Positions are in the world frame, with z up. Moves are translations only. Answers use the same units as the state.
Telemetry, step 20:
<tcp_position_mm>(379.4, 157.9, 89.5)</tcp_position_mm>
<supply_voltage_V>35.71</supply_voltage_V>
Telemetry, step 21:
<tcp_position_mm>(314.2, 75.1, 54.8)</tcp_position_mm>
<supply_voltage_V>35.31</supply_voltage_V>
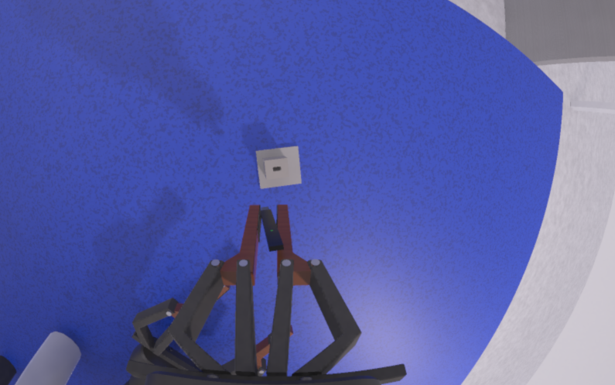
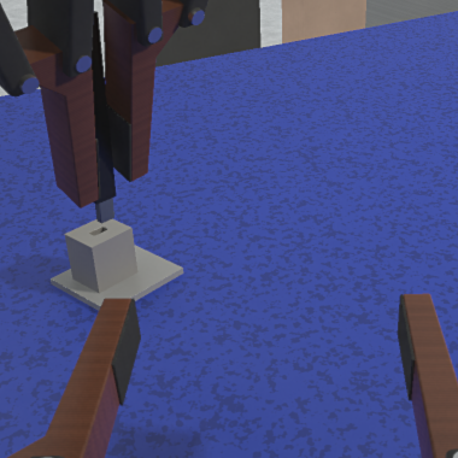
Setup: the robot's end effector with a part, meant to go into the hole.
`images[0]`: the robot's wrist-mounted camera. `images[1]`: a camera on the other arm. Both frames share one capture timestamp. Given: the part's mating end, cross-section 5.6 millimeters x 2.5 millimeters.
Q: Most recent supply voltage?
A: 35.31 V
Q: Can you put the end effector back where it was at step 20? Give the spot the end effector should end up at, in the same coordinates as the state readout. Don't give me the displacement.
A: (379.4, 157.9, 89.5)
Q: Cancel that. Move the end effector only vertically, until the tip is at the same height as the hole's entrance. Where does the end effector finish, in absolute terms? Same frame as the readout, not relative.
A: (314.2, 75.1, 35.5)
